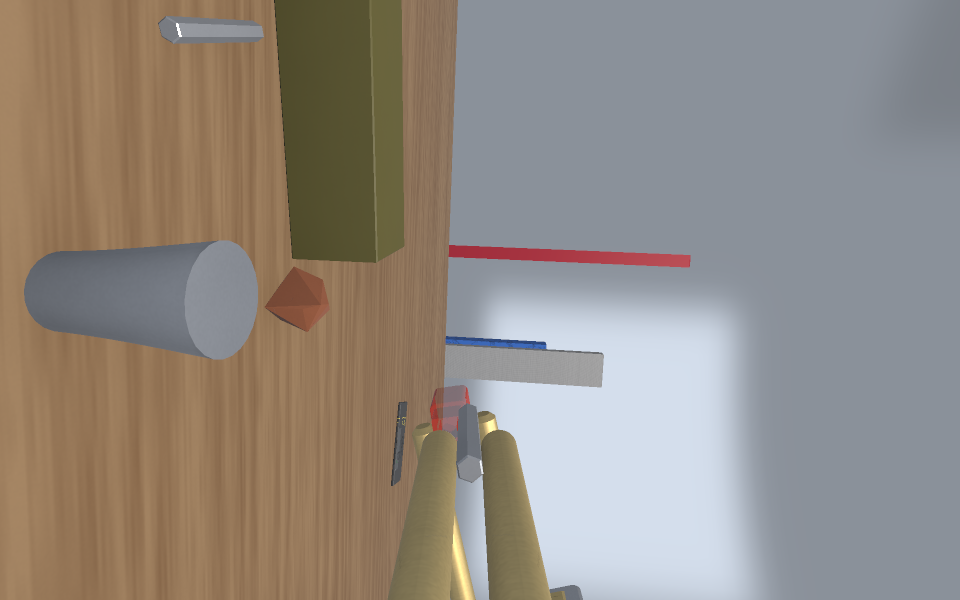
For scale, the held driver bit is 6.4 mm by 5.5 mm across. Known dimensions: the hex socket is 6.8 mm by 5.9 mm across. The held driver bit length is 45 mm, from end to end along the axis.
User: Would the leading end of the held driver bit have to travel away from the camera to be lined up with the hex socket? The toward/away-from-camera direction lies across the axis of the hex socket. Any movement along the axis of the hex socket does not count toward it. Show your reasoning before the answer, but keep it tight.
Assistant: Tip at (468, 412), hex socket at (448, 432)
Gap along the axis ≈ 5.2 mm
Pushed straight in, it lands at (468, 405)
Its miss has a component of 29.0 px toward the camera
Scale that way ≈ 2.89 px/mm
Offset = 29.0 / 2.89 = 10.0 mm
Answer: yes

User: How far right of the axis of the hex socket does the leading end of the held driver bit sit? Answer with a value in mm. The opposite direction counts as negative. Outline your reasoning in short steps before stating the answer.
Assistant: Tip at (468, 412), hex socket at (448, 432)
Gap along the axis ≈ 5.2 mm
Pushed straight in, it lands at (468, 405)
Its miss has a component of 17.3 px right
Scale that way ≈ 3.1 px/mm
Offset = 17.3 / 3.1 = 5.6 mm
Answer: 5.6

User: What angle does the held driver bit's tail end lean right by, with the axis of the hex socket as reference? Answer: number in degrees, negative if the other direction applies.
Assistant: 1

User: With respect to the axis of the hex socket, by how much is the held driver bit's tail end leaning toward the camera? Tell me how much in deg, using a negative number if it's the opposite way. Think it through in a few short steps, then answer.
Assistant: Tip at (468, 412)
30 mm back along its center line: (469, 445)
If it were straight, that would be at (464, 463)
The difference has a component of 16.9 px toward the camera
At about 3.7 px/mm, that's 16.9 / 3.7 = 4.6 mm
Its tail end leans asin(4.6 / 30) = 9° that way, so its tip points away from the camera
Answer: 9

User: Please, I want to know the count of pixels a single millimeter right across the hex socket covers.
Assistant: 3.1

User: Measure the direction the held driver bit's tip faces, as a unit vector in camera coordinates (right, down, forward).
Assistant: [-0.03, -0.04, 1.00]
